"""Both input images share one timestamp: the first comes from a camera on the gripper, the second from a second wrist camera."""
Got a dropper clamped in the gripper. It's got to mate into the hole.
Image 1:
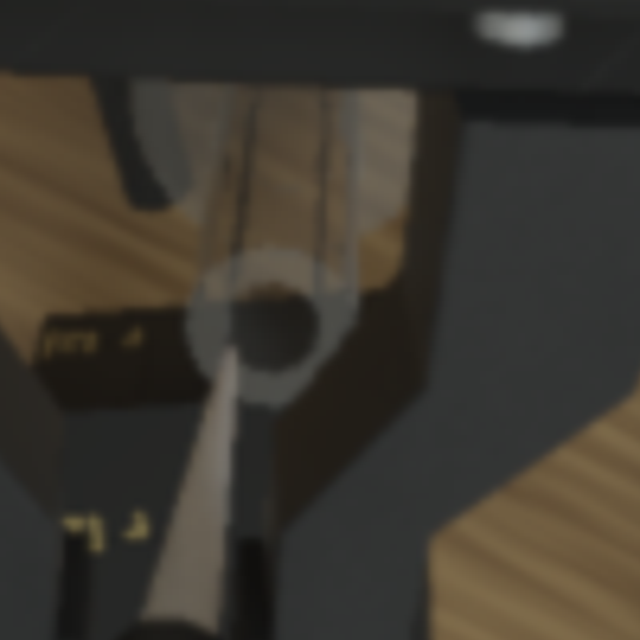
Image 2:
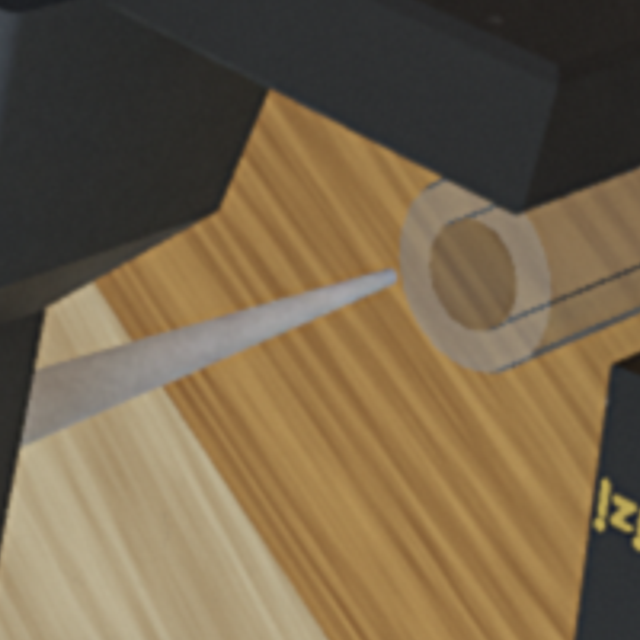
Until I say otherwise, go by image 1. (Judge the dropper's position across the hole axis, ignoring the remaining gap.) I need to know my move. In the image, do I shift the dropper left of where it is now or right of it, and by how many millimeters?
Right of it, 3.5 mm
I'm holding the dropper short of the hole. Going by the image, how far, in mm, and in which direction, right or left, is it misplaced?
3.5 mm, left
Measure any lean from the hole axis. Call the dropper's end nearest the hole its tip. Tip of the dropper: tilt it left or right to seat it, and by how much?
Left by 2.2°
